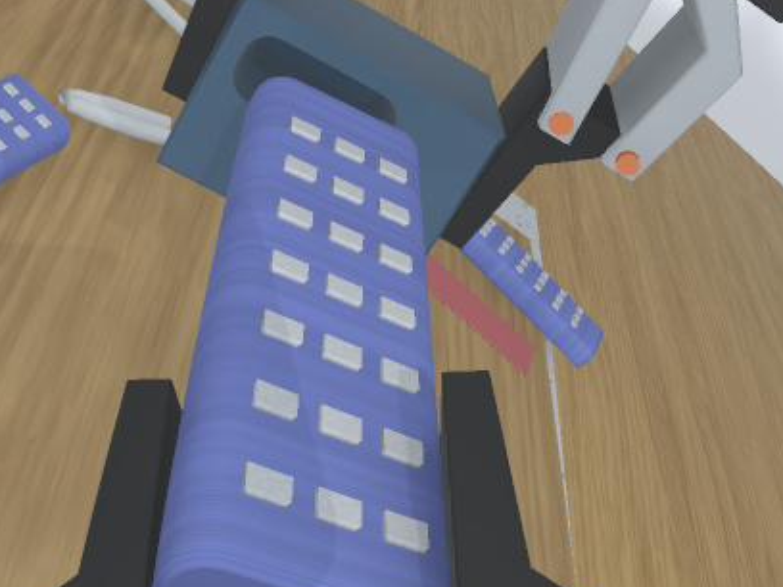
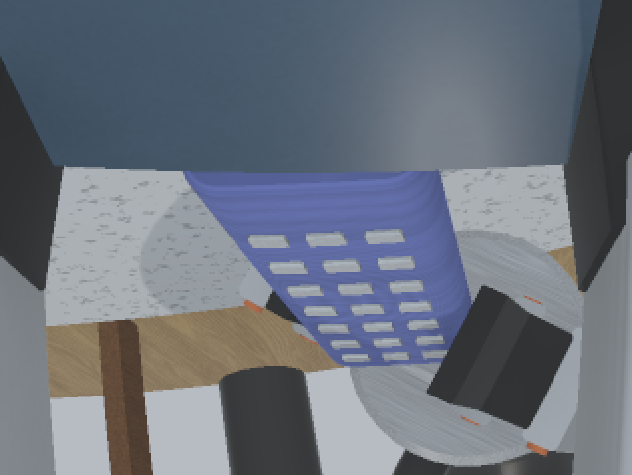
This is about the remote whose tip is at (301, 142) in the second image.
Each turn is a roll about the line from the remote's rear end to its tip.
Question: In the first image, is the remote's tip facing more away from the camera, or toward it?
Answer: Away

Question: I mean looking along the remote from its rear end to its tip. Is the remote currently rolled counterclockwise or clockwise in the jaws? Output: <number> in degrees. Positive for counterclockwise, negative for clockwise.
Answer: -31

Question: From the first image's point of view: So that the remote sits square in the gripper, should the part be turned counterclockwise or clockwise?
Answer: Counterclockwise

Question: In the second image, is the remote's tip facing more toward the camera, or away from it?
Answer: Toward
